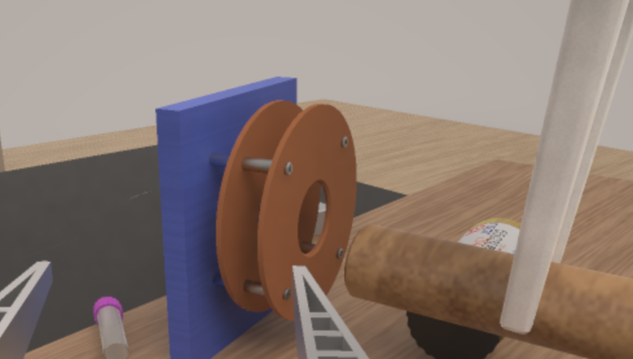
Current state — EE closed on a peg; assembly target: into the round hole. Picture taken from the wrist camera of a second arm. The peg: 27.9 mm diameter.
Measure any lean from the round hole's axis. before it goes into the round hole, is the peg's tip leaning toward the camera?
no

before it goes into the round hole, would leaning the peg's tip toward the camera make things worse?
no

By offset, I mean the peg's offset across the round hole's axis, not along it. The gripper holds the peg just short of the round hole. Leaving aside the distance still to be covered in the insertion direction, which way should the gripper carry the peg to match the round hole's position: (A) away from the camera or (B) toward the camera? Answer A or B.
A

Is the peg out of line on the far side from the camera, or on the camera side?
On the camera side, 7.8 mm.

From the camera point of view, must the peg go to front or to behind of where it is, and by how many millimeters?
To behind, 7.8 mm

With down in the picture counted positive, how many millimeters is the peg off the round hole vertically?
12.7 mm

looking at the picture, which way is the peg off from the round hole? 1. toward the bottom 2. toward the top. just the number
1

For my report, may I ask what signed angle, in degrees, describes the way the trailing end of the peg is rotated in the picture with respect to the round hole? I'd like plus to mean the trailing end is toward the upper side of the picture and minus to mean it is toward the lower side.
-3°

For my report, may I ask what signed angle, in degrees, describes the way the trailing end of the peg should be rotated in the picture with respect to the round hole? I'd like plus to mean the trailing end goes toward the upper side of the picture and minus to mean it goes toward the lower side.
+3°

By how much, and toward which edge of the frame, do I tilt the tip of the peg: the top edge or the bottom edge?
3° toward the bottom edge
